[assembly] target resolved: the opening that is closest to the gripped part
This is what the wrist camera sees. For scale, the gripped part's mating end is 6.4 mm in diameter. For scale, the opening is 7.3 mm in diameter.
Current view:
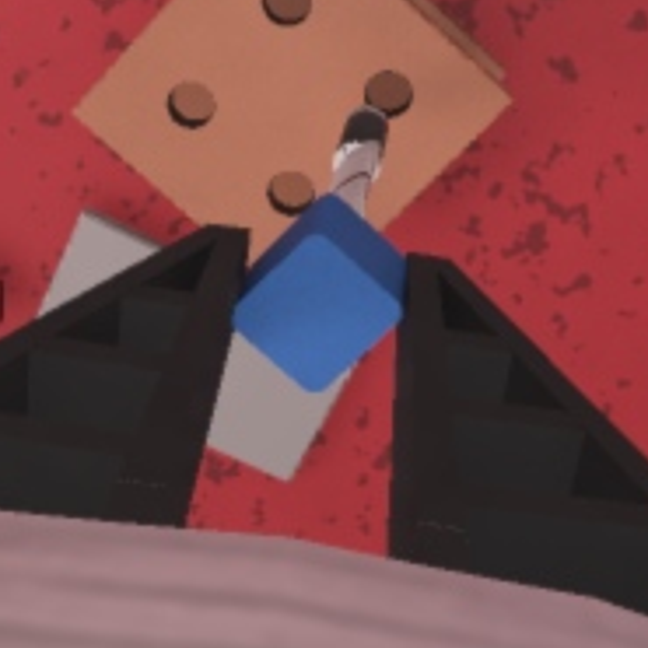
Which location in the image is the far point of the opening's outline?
(385, 117)
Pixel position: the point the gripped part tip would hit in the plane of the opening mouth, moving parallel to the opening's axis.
(368, 115)
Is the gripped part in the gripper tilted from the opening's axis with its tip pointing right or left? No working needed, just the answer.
right
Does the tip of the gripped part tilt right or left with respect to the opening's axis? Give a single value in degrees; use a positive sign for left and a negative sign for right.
-2
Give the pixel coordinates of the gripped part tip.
(367, 125)
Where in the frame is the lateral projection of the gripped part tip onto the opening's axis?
(387, 104)
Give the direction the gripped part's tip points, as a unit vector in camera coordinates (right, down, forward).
[0.10, -0.32, 0.94]
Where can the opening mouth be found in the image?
(388, 94)
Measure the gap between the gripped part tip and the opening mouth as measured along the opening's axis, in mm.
5 mm
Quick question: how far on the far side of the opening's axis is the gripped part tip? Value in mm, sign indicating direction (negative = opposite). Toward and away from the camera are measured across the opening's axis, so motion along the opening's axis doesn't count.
4
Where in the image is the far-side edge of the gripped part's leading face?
(365, 146)
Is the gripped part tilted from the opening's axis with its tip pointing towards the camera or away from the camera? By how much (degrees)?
0°
